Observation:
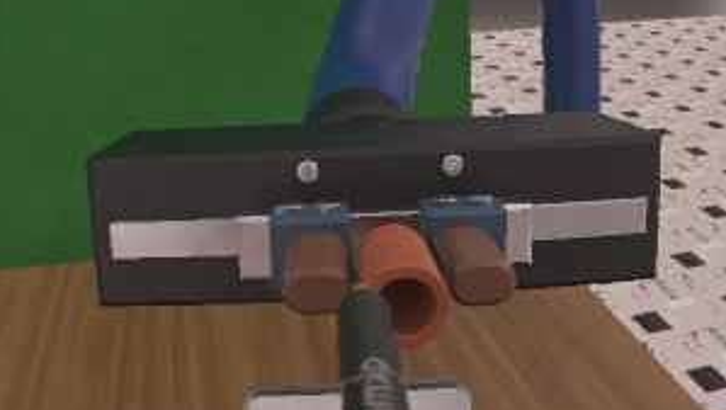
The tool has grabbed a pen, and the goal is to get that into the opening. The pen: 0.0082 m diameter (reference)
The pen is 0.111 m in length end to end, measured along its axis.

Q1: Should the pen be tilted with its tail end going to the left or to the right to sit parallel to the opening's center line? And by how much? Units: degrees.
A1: 1° right
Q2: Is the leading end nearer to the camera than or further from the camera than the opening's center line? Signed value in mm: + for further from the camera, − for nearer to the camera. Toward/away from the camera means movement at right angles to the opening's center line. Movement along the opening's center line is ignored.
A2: -6.7
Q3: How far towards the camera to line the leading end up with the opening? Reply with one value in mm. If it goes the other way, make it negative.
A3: -6.7
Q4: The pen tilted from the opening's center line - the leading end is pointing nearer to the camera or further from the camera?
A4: Nearer
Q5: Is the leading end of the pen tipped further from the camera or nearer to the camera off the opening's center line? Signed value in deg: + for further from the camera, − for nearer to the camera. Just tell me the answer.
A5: -3
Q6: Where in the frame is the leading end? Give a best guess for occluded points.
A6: (360, 281)
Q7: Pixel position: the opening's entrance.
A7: (405, 307)
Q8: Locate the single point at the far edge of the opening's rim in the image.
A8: (412, 335)
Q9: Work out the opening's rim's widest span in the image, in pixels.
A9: 62
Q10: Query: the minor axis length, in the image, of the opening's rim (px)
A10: 57
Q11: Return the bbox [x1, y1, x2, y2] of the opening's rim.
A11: [375, 278, 436, 336]
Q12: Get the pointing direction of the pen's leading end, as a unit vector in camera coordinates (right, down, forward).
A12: [0.00, -0.18, 0.98]
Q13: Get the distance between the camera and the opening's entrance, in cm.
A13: 14.8 cm
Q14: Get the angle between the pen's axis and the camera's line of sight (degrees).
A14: 21
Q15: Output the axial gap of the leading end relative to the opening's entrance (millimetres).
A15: 0.6
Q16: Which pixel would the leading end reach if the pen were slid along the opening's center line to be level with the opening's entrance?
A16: (359, 280)
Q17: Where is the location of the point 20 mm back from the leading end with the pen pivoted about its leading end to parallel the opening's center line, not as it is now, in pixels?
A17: (366, 322)
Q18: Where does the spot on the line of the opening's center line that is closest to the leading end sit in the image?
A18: (406, 308)
